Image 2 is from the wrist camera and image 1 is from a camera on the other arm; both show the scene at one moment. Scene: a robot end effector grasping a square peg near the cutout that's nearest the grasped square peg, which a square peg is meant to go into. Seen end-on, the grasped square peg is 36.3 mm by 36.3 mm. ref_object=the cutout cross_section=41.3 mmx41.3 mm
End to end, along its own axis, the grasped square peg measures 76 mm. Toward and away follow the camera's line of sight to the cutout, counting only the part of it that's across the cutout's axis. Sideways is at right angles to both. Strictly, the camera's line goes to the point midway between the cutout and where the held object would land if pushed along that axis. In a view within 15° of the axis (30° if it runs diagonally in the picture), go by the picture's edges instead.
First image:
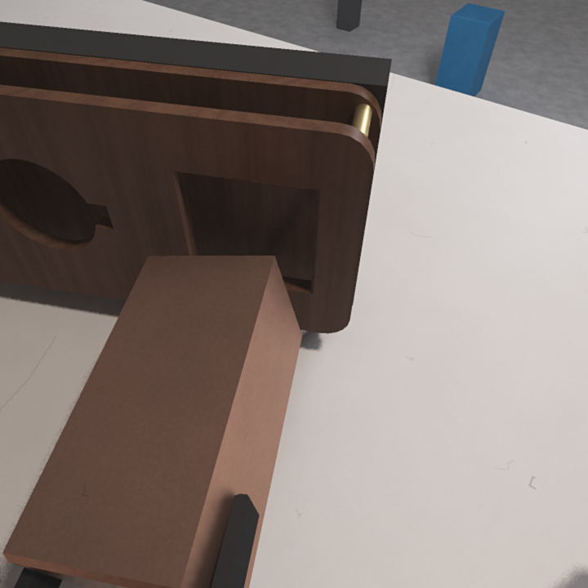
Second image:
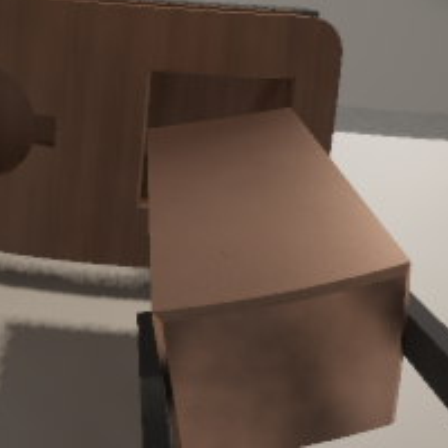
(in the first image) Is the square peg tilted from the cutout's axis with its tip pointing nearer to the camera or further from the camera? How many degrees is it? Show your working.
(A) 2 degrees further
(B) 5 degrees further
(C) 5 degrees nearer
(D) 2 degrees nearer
If it were straight, the square peg would be seen about 51° from end-on
It's seen about 56° from end-on
Its rear end leans 56 - 51 = 5° further from the camera, so its tip points nearer to the camera
Final answer: C
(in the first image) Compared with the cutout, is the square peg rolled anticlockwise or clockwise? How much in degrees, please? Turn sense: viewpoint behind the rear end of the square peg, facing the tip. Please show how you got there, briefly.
Across its tip, its midline runs from x=179, y=294 to x=286, y=296
Matched to the cutout, that would run from x=175, y=286 to x=287, y=303
So it's rolled about 12° anticlockwise
Final answer: anticlockwise, 12 degrees
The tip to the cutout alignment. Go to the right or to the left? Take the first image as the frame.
left
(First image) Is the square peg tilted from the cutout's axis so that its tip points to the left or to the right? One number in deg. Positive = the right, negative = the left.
-2
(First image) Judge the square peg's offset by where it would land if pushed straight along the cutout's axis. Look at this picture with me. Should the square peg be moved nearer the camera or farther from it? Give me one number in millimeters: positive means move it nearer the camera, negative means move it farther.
+3.3 mm
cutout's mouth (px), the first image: x=248, y=237
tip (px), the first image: x=231, y=295
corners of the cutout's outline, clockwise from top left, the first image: x=175, y=174, x=316, y=192, x=310, y=291, x=195, y=273
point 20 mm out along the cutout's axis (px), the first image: x=231, y=282
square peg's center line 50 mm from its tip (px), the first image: x=174, y=464
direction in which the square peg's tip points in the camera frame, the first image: [0.19, -0.78, 0.59]
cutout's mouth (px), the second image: x=216, y=144
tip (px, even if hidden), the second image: x=225, y=181
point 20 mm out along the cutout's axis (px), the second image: x=225, y=166
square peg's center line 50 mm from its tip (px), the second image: x=260, y=291
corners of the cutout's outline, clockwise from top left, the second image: x=151, y=71, x=292, y=79, x=276, y=209, x=139, y=204
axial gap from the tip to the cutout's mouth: 21.6 mm
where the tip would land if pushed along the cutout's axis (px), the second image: x=215, y=155
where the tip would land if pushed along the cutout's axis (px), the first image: x=249, y=246
